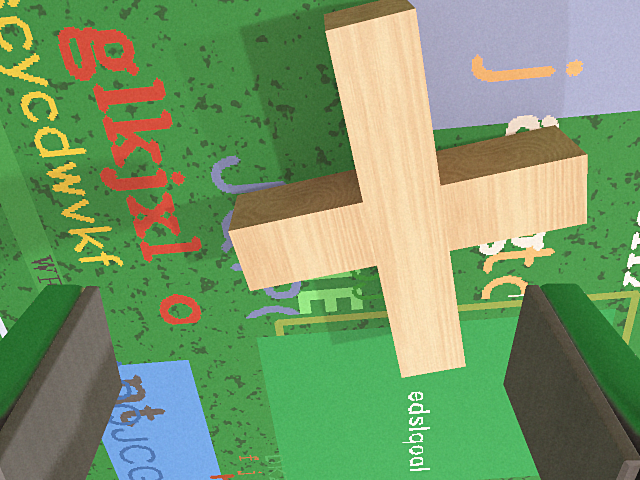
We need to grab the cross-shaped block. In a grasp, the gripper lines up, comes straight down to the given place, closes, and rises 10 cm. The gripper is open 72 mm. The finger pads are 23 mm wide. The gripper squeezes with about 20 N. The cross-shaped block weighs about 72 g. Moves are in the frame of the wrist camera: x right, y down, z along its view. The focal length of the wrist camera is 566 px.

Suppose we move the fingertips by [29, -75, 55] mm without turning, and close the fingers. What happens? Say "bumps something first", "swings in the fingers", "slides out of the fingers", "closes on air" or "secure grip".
secure grip

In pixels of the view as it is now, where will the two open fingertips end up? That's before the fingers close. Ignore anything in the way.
[289, 32] and [549, 33]
